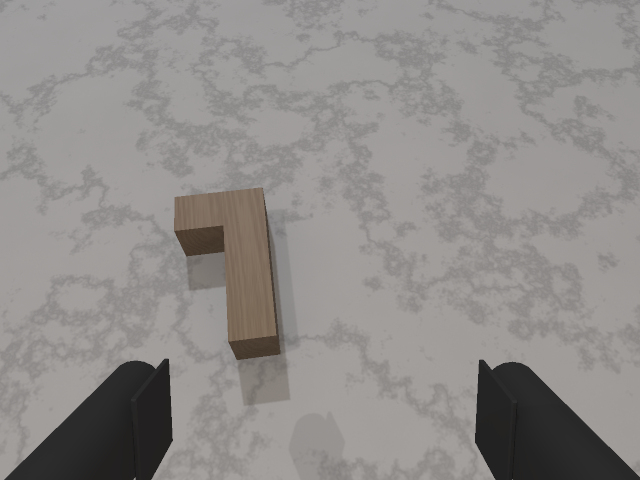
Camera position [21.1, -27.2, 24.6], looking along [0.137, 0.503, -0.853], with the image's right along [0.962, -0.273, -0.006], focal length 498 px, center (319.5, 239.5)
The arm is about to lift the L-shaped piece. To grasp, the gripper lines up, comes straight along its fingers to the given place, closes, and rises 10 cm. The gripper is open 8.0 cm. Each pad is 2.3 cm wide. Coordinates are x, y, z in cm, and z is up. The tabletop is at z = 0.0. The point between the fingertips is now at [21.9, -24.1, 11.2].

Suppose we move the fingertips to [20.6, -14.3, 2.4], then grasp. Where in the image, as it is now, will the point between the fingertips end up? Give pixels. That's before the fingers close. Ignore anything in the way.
[245, 260]

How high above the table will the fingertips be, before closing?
2.4 cm

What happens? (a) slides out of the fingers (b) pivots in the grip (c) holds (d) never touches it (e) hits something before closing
c
